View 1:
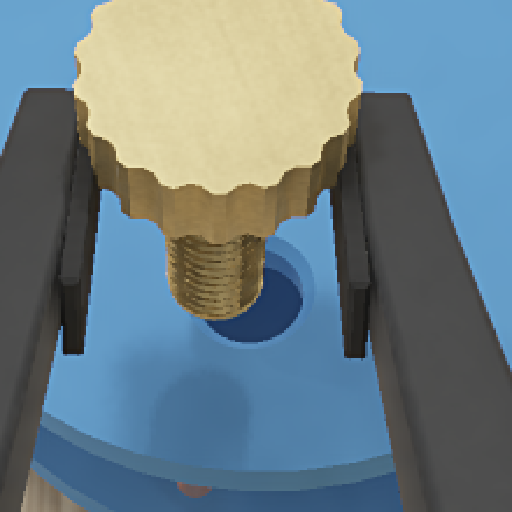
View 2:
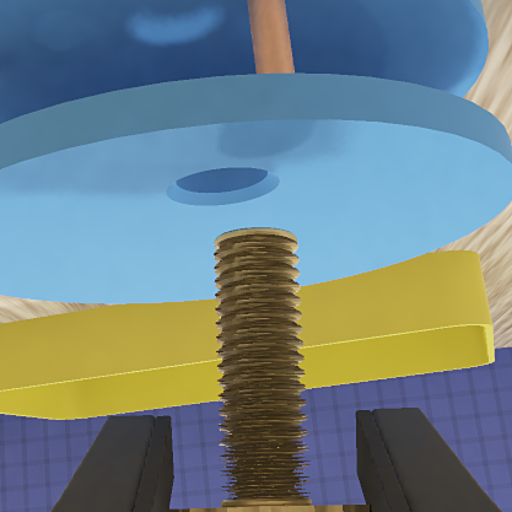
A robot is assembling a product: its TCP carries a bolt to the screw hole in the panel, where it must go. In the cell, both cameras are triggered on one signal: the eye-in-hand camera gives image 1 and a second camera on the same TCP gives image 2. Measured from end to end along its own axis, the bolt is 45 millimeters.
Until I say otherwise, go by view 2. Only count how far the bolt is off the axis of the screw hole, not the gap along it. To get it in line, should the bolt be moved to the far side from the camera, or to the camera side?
To the far side from the camera, 3 mm.
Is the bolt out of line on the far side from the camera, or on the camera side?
On the camera side, 3 mm.
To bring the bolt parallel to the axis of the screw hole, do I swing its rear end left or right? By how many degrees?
4° right
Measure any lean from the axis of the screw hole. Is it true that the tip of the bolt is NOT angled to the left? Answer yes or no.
yes
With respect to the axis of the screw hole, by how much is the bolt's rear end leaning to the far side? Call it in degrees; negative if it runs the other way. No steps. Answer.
-1
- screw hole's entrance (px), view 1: x=249, y=289
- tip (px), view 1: x=215, y=278
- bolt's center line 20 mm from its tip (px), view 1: x=216, y=195
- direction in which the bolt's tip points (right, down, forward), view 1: [0.00, 0.57, 0.82]
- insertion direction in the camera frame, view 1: [0.08, 0.58, 0.81]
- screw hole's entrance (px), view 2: x=222, y=187
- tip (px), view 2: x=255, y=238
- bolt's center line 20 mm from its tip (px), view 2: x=261, y=384
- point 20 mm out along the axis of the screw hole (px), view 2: x=238, y=324
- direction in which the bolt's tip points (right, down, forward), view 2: [-0.02, -0.95, 0.30]
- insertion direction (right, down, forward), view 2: [-0.10, -0.95, 0.29]
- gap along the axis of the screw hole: 9 mm
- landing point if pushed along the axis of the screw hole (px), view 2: x=248, y=177
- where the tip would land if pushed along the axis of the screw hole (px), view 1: x=220, y=312
